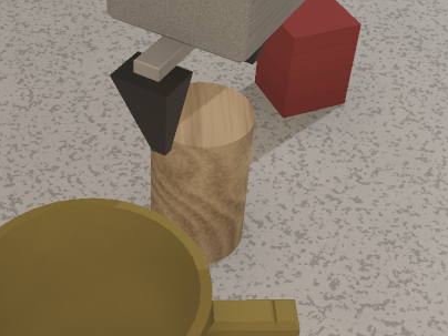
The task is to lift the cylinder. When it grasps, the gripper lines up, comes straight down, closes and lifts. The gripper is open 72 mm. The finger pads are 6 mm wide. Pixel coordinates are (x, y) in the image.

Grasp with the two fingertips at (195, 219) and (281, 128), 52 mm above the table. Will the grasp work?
No
